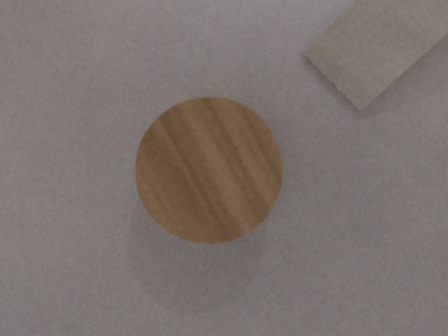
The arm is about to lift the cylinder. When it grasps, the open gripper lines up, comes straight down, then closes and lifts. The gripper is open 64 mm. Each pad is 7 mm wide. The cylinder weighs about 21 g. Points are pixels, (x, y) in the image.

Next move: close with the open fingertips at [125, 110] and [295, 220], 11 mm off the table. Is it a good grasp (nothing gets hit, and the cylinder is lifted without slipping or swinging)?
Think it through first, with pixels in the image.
Way in: clear.
The fingers overlap it by 13 mm from their tips.
Width at the pads: 43 mm
Once gripped, the pads press on it head-on.
Weight: about 21 g
Center of mass: [211, 166], 1 mm horizontally from the middle of where it's gripped
The pads can hold that.
Answer: Yes
